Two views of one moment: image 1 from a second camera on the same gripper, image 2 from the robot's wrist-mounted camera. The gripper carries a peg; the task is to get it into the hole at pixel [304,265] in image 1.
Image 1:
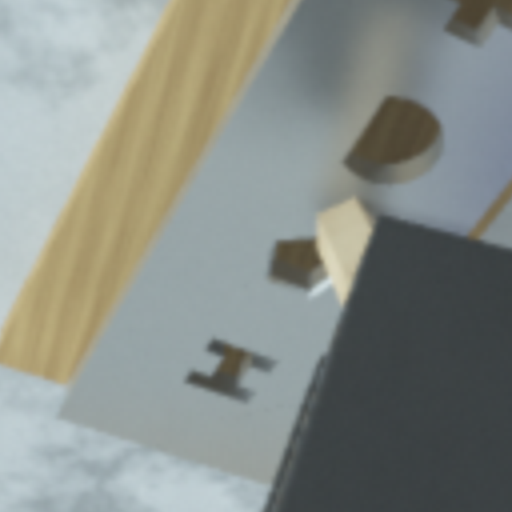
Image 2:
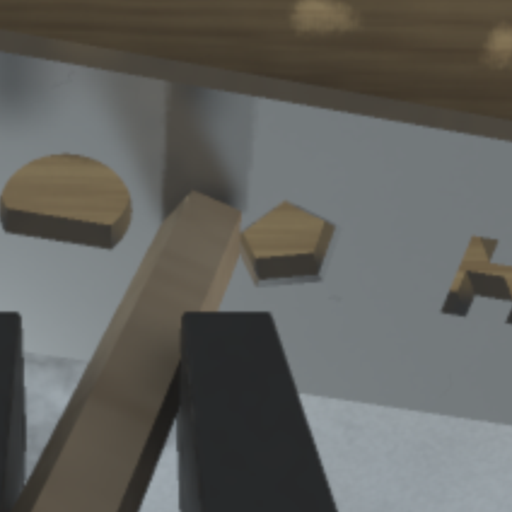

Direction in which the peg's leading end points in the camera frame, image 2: [0.25, -0.41, 0.88]
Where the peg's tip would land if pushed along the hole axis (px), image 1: (345, 222)
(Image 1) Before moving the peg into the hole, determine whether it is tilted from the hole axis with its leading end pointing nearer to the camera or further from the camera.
Further
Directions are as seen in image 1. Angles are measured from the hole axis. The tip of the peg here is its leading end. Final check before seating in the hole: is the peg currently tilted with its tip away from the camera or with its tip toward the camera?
It is tilted with its tip 12.6° away from the camera.
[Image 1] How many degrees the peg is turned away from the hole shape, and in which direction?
11.6° counterclockwise
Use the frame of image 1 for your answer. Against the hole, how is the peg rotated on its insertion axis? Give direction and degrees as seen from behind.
Anticlockwise 11.6°
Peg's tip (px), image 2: (204, 230)
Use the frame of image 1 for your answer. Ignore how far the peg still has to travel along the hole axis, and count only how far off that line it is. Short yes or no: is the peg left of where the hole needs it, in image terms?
No
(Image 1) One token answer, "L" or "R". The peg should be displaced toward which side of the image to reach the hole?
L
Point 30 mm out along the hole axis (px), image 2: (332, 472)
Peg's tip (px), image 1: (345, 229)
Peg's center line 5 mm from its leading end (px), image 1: (355, 248)
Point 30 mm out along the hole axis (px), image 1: (296, 460)
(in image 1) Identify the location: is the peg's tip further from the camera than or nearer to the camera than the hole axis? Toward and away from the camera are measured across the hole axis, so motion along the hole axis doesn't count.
Nearer
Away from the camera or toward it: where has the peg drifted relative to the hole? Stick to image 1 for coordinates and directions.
Toward it
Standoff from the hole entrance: 0.12 cm
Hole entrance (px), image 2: (287, 247)
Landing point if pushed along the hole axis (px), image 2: (203, 222)
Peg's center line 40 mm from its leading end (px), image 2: (91, 477)
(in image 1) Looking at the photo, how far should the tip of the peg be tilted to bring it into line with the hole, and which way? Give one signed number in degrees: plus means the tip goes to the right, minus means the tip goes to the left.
12.3°
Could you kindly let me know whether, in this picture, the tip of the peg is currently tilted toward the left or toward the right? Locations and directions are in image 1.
The tip is tilted toward the left.
